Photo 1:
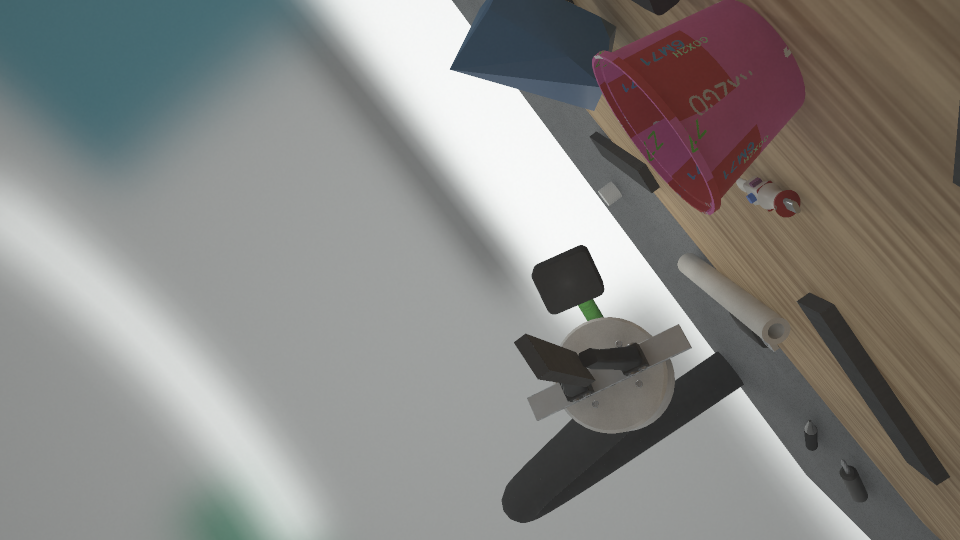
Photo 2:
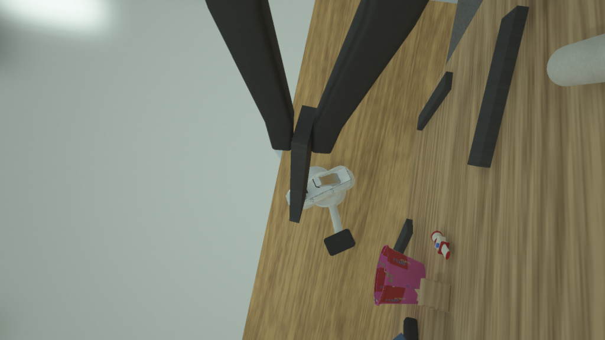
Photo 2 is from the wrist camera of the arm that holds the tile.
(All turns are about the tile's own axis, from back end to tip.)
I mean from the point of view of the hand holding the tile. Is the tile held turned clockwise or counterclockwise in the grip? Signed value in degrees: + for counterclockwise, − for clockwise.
-9.5
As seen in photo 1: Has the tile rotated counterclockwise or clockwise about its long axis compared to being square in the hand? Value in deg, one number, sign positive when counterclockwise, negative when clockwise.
9.5
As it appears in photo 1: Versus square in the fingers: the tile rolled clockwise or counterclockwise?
counterclockwise
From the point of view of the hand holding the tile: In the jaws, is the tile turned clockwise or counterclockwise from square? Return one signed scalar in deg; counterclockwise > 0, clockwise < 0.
-9.5
